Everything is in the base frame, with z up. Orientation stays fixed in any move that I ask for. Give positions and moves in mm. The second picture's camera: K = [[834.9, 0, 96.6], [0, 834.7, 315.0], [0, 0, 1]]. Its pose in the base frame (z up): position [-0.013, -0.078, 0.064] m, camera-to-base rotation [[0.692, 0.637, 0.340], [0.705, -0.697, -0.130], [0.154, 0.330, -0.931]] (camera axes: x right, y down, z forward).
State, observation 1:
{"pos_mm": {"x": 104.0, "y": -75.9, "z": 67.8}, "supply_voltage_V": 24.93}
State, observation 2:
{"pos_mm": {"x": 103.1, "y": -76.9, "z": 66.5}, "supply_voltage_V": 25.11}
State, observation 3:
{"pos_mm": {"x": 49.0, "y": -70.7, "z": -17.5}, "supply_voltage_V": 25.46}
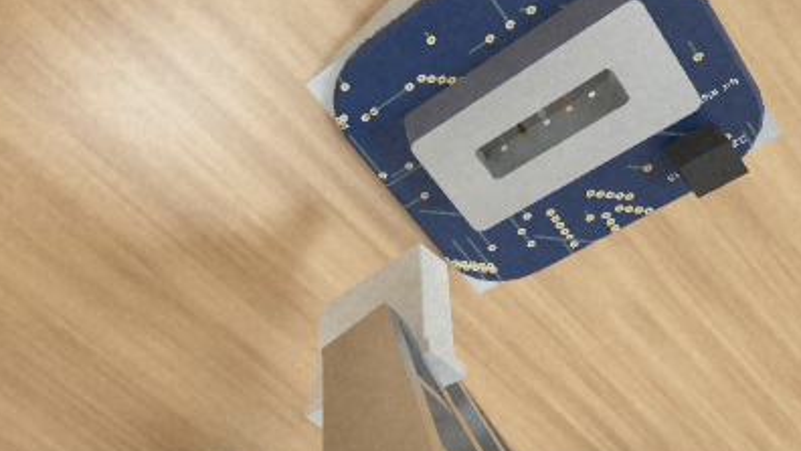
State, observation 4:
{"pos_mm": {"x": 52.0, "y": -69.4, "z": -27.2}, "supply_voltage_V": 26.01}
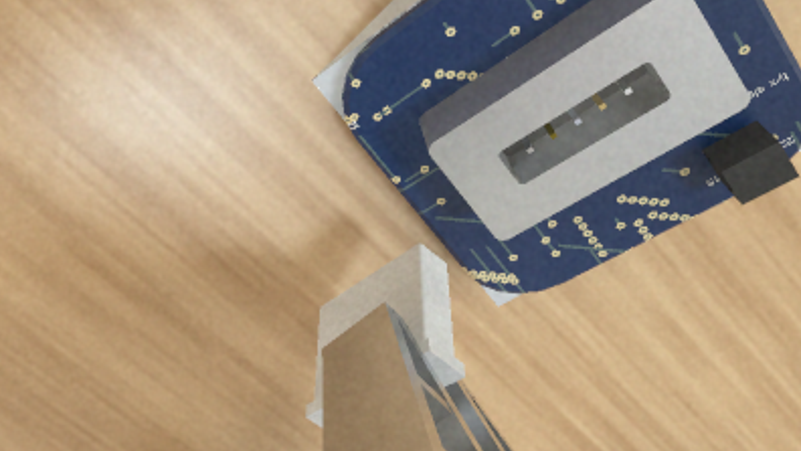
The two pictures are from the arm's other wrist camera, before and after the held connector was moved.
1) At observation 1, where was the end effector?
{"x": 104.0, "y": -75.9, "z": 67.8}

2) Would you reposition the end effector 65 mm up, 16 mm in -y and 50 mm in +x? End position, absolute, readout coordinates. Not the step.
{"x": 102.0, "y": -85.4, "z": 37.8}

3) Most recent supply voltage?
26.01 V
